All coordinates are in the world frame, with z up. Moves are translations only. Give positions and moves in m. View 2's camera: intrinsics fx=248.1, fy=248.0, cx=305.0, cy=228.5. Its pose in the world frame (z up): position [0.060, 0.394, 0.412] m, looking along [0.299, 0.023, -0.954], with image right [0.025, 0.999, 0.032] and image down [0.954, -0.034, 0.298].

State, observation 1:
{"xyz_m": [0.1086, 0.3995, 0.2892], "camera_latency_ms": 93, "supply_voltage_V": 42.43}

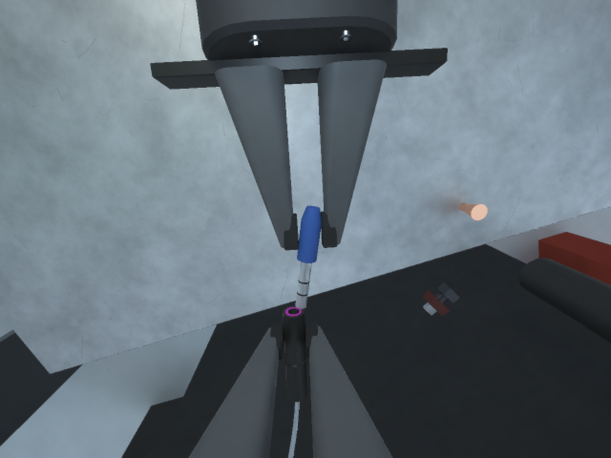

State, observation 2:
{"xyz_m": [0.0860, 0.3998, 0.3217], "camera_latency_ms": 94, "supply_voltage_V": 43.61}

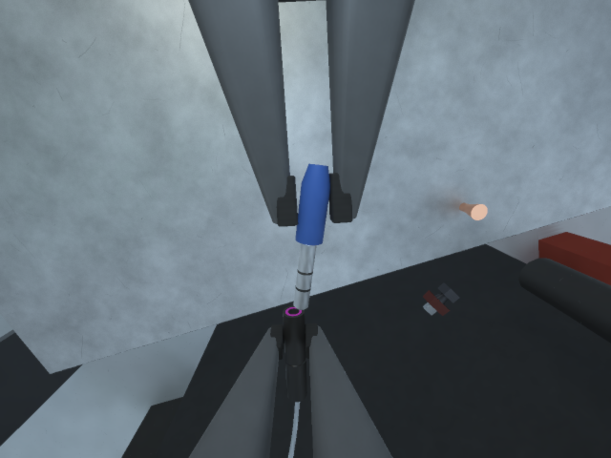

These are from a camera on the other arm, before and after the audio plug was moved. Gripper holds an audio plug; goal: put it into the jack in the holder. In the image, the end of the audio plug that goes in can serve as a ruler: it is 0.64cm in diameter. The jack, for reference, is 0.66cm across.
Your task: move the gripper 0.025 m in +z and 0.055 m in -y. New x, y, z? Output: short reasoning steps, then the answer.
Now at [0.0860, 0.3998, 0.3217]
Move by [0.0000, -0.0550, 0.0250]
x: 0.0860 + 0.0000 = 0.0860
y: 0.3998 - 0.0550 = 0.3448
z: 0.3217 + 0.0250 = 0.3467
So: [0.0860, 0.3448, 0.3467]
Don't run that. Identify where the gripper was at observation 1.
[0.1086, 0.3995, 0.2892]
